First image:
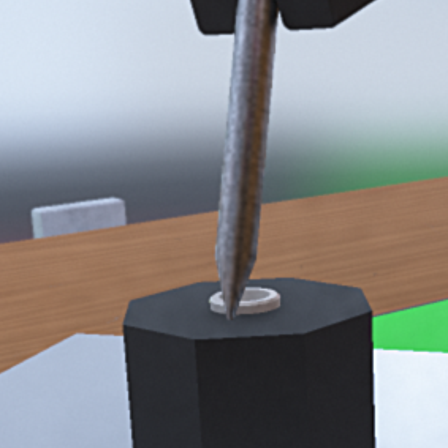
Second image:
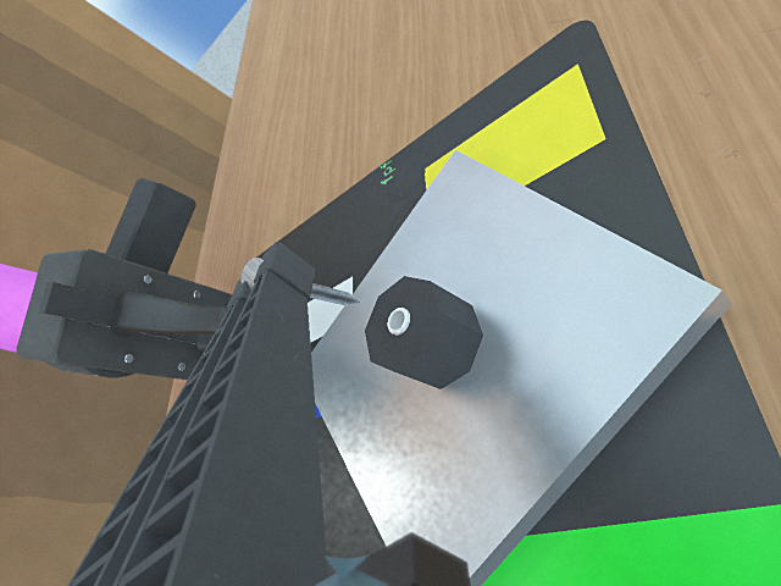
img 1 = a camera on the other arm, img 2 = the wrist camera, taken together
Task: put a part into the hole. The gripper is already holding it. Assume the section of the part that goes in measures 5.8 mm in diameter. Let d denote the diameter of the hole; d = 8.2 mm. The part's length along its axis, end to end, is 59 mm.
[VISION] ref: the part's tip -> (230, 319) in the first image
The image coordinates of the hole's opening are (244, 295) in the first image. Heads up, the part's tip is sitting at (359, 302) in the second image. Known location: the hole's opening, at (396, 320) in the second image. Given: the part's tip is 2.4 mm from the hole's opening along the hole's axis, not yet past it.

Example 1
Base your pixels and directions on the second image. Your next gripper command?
Swing the part's rear end 6.9° toward the top of the picture and 15.2° away from the viewer, pivoting on its leading end. Shift the part 25 mm toward the viewer. Then push it straight in.
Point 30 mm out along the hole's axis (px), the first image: (234, 102)
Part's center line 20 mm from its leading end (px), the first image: (243, 175)
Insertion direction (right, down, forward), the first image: [0.04, 0.96, 0.27]
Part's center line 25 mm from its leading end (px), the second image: (320, 292)
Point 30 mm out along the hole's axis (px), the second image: (340, 293)
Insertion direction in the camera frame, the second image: [0.69, 0.35, 0.63]
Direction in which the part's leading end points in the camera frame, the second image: [0.56, 0.17, 0.81]
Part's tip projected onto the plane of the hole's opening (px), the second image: (363, 304)
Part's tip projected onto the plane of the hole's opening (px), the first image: (230, 336)
